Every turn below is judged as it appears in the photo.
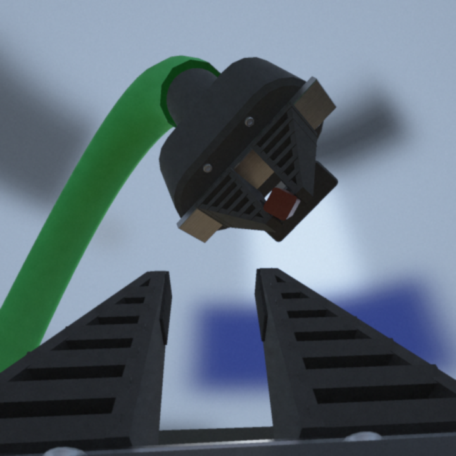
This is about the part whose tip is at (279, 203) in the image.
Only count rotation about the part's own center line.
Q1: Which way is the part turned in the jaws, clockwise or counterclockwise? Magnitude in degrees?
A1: 17.1 deg counterclockwise
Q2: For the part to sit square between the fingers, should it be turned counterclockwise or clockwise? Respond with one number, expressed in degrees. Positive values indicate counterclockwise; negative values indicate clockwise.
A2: -17.1
